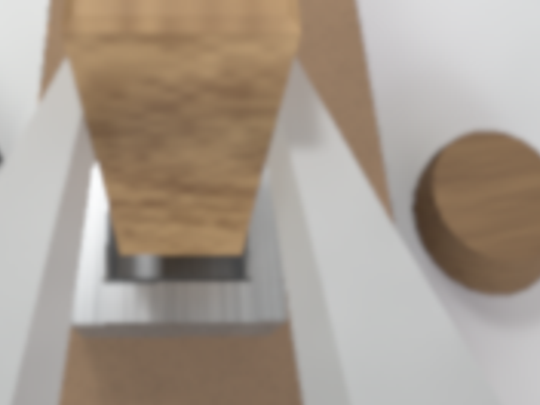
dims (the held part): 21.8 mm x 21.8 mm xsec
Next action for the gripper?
Tilt the held part's tail end 3° down in the image, pivoting on its leading end. Move the held part 2 mm down in the image. Then guide it straight in.
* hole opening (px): (176, 202)
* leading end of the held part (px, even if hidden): (181, 192)
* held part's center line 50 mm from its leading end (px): (181, 86)
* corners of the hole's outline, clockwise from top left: (114, 136), (238, 135), (245, 276), (108, 277)
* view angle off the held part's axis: 16°
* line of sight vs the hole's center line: 12°

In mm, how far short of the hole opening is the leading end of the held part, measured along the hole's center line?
Can't tell exactly when looking along the axis: about 0 to 10 mm. A look from the side would settle it.
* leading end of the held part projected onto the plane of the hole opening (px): (180, 193)
